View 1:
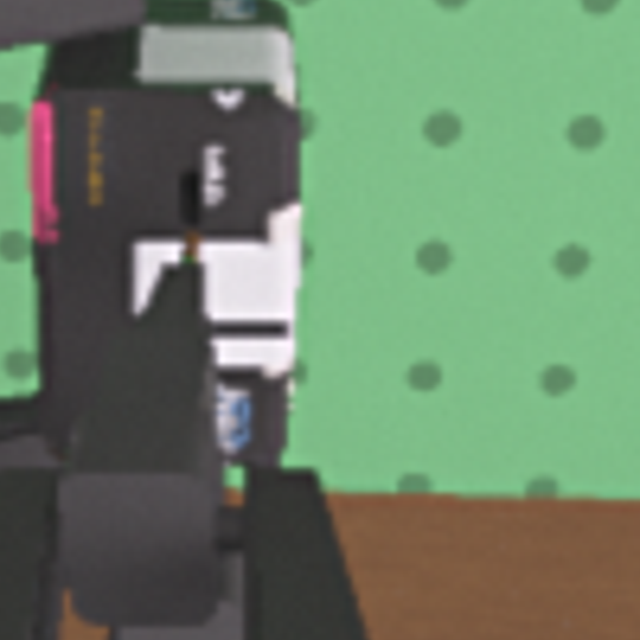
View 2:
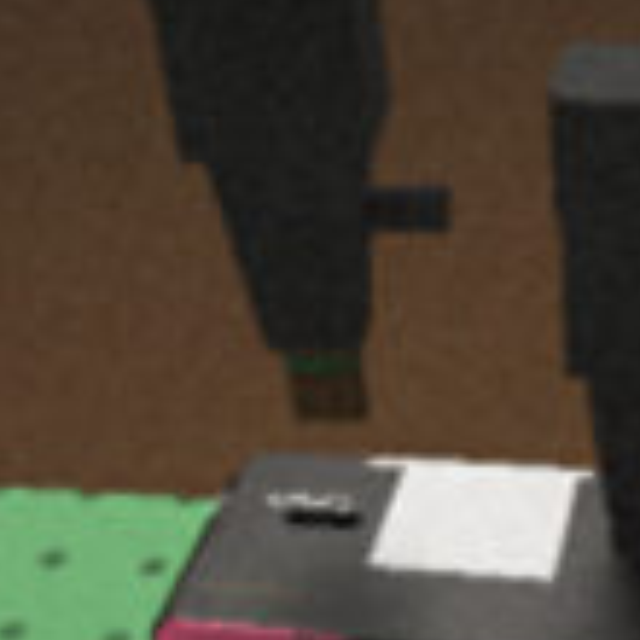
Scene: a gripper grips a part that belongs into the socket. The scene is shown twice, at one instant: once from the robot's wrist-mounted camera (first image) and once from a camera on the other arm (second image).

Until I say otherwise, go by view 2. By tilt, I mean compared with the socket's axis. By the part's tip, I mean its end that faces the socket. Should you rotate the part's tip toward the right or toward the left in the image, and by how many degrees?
Toward the left, 2°
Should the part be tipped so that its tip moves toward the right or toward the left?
Its tip should move toward the left.
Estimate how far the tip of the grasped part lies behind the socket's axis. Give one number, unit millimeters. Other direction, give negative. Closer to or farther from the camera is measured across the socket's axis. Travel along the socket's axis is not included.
-0.2
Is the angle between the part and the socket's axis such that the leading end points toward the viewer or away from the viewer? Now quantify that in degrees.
away, 4°
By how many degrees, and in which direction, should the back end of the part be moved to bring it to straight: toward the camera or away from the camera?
4°, away from the camera
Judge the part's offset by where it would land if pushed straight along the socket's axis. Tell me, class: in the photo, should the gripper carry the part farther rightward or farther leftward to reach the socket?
It should carry it farther leftward.
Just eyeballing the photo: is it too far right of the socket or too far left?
It's too far right.
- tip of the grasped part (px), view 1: [193, 258]
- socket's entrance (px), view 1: [191, 198]
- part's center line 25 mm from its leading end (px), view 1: [171, 380]
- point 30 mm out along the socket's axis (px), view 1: [187, 333]
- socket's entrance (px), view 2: [323, 518]
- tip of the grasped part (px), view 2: [331, 416]
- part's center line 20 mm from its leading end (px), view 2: [301, 220]
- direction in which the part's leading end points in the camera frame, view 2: [0.10, 0.74, 0.67]
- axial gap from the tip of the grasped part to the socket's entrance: 11.0 mm
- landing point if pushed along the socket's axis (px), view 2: [344, 517]
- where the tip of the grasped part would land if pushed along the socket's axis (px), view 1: [195, 212]
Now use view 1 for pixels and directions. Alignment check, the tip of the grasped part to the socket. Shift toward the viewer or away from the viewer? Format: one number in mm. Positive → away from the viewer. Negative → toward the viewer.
-1.9
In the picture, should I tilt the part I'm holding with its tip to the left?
Yes
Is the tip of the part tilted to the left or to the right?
The tip is tilted to the right.
